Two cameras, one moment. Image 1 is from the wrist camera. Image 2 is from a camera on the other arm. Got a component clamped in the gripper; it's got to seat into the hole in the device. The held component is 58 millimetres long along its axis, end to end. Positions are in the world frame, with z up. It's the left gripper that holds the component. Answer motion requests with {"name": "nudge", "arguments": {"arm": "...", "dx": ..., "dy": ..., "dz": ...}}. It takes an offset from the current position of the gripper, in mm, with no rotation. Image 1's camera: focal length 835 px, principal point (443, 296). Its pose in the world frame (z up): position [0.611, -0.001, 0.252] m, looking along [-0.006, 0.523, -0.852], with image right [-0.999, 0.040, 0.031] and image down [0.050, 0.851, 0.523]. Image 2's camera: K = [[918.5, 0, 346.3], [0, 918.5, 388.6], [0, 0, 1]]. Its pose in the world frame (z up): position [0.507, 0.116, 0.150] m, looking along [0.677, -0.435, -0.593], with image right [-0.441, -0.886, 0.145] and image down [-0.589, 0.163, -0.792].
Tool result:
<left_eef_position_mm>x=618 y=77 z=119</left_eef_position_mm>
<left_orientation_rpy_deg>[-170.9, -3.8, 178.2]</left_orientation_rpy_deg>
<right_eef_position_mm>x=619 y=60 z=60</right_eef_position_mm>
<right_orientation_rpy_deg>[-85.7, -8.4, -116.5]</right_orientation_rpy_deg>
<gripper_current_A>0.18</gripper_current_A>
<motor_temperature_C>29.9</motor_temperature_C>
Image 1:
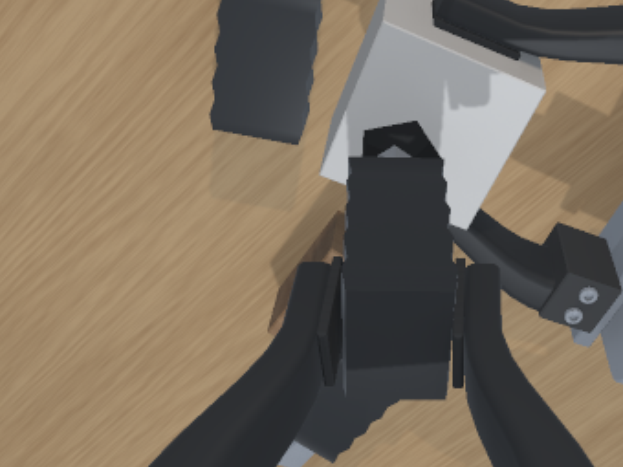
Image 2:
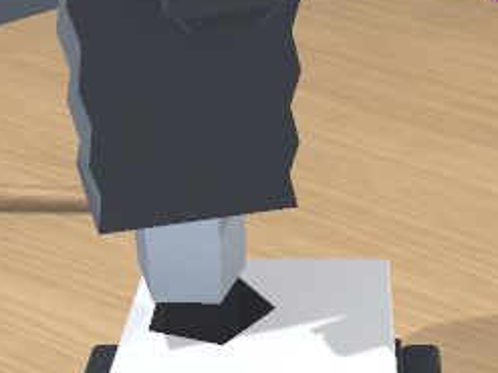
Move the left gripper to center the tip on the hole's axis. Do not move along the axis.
{"name": "nudge", "arguments": {"arm": "left", "dx": -1, "dy": -2, "dz": 0}}
